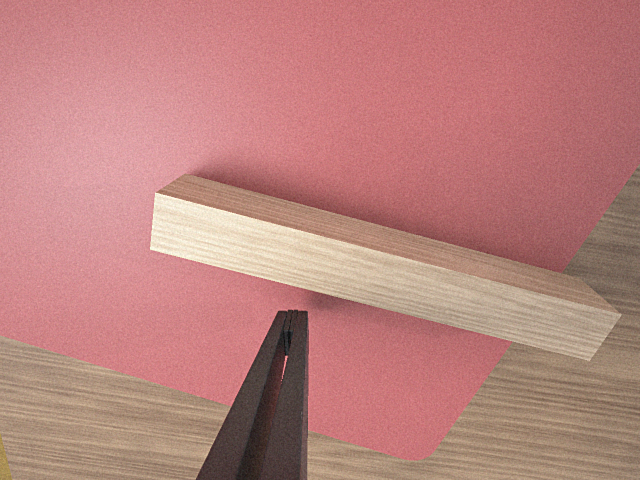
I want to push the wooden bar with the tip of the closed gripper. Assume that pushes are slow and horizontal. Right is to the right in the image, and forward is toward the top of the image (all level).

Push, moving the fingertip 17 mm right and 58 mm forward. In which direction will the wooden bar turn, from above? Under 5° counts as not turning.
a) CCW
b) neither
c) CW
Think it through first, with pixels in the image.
The push goes from (293, 321) to (332, 203).
In the image, it goes mostly up.
The center of mass is at (382, 265).
The push's line passes left of the center of mass.
Pushing up, left of the center of mass, turns it clockwise.
Answer: c

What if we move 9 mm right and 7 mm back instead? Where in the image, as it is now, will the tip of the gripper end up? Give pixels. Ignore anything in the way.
(312, 333)

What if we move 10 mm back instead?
(294, 339)
